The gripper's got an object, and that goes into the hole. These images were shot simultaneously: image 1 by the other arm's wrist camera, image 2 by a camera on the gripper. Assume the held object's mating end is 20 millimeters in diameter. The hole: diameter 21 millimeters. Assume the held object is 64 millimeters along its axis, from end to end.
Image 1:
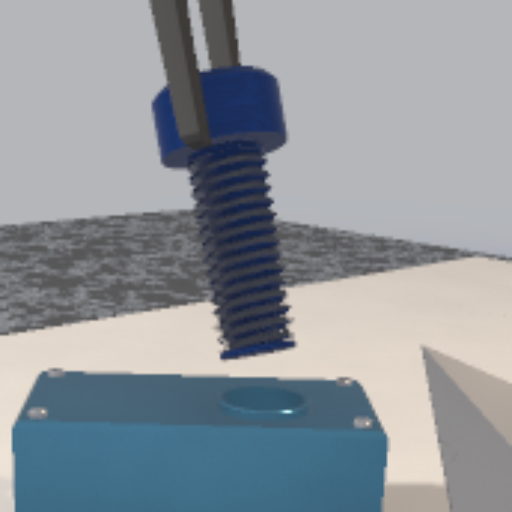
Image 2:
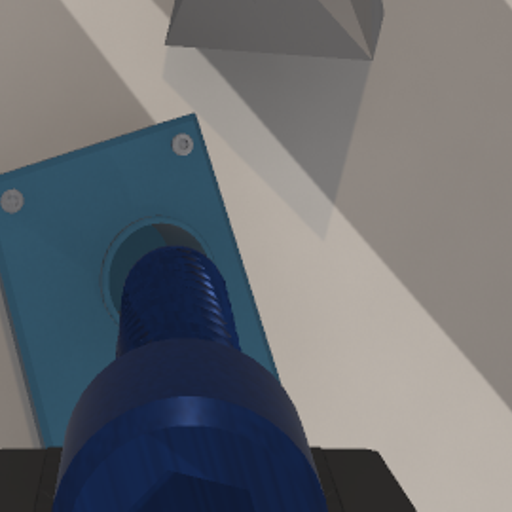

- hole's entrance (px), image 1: x=263, y=398
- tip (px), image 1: x=258, y=353
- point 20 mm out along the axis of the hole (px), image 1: x=267, y=317
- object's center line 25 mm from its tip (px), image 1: x=241, y=250
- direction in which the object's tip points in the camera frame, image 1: [0.17, 0.98, 0.09]
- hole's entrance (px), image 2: x=160, y=278
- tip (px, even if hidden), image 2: x=174, y=295
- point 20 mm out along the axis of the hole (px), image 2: x=187, y=290
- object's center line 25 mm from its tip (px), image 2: x=178, y=364
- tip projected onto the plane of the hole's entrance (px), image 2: x=160, y=288
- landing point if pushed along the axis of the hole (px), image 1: x=256, y=397
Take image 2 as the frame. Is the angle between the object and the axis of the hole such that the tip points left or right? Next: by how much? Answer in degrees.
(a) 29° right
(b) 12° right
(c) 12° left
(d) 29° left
b
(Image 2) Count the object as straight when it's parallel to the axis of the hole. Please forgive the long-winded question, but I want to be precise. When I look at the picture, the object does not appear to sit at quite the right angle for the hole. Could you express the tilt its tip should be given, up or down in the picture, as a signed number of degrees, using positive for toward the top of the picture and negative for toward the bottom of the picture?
-16°
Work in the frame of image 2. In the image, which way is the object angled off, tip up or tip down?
Tip up
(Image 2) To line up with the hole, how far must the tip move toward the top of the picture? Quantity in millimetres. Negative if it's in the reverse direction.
1.8
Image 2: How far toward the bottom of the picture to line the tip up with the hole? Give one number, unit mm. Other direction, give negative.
-1.8
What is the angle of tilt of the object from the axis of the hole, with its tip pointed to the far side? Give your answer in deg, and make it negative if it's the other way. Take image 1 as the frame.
-16
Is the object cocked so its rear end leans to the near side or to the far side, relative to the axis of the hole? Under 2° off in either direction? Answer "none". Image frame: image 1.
far side
